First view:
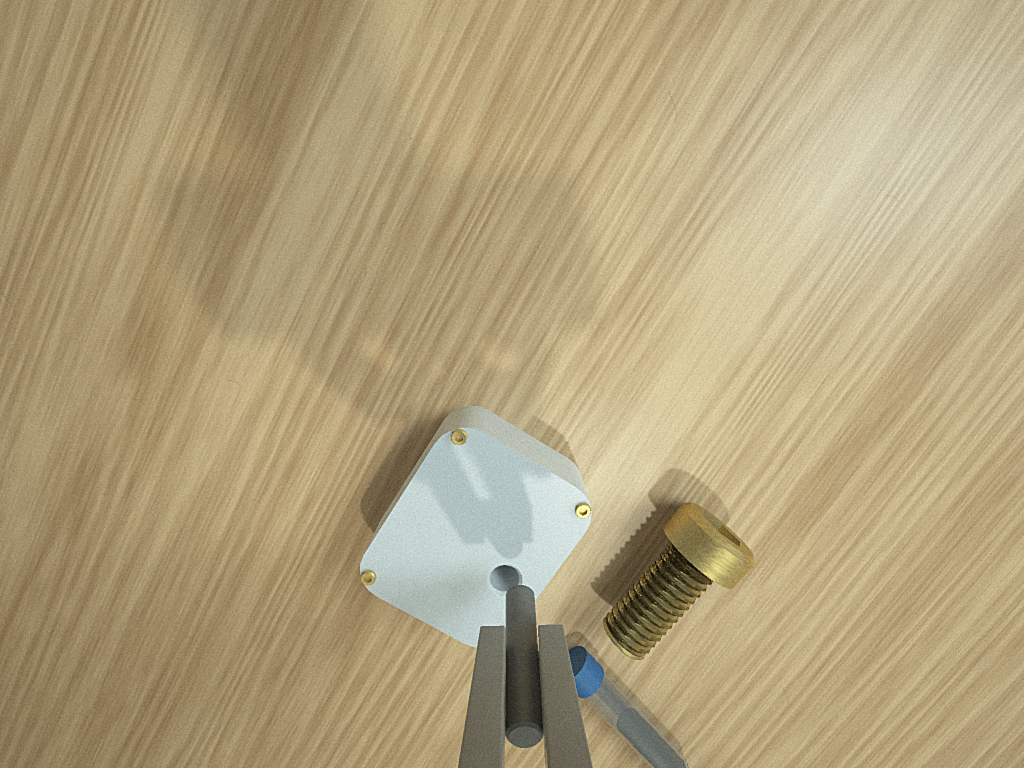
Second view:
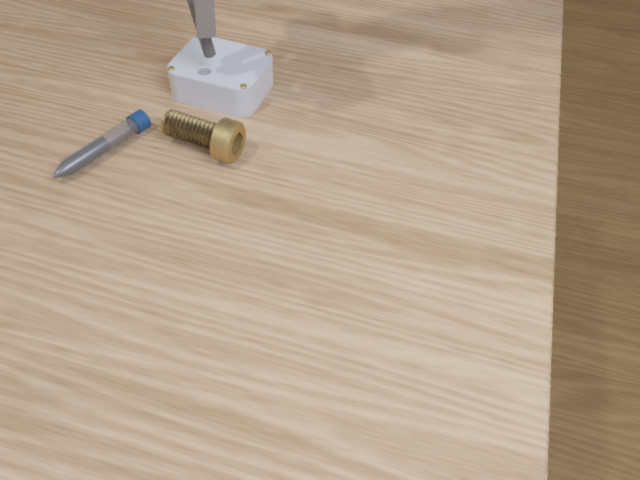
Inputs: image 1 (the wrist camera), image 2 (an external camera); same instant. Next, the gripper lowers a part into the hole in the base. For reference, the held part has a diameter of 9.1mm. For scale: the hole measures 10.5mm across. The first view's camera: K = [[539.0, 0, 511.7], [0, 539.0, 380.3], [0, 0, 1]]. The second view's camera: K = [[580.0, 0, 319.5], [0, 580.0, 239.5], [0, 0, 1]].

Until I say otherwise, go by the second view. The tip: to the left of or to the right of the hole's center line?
Right
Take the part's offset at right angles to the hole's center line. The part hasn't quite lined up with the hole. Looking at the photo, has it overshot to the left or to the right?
It has overshot to the right.
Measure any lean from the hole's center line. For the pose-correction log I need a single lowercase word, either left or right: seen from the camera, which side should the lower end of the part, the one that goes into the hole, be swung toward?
left
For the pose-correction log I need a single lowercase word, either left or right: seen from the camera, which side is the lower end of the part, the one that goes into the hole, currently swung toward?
right
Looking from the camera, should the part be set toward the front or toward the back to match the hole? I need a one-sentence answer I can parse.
It should be set toward the back.
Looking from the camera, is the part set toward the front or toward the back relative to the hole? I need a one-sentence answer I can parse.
It is set toward the front.
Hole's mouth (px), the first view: (504, 580)
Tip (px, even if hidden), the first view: (520, 594)
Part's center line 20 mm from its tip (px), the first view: (521, 647)
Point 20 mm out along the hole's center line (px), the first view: (503, 618)
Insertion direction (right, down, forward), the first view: [0.00, -0.23, 0.97]
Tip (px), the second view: (210, 55)
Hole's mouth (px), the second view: (204, 70)
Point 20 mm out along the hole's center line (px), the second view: (200, 47)
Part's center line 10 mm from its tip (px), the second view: (206, 43)
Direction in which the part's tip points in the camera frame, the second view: [0.11, 0.60, 0.79]
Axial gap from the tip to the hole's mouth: 16 mm
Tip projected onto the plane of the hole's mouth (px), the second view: (212, 73)
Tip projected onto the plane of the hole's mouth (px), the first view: (519, 565)
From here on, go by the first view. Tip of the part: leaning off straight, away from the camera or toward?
Toward
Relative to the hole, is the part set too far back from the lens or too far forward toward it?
Too far forward toward the lens, 6 mm.
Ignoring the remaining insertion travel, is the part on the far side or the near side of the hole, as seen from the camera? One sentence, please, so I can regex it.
It is on the near side.
